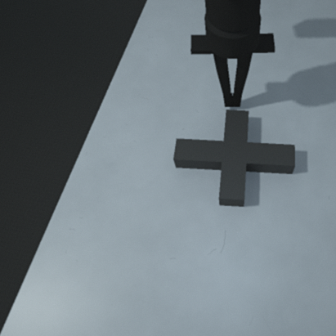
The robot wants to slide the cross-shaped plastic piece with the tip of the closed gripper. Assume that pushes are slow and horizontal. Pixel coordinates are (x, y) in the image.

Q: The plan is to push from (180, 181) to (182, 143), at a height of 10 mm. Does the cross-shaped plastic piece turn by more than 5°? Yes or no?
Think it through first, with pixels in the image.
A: In the image, it goes mostly up.
The center of mass is at (234, 156).
The push's line passes left of the center of mass.
Pushing up, left of the center of mass, turns it clockwise.
Answer: Yes
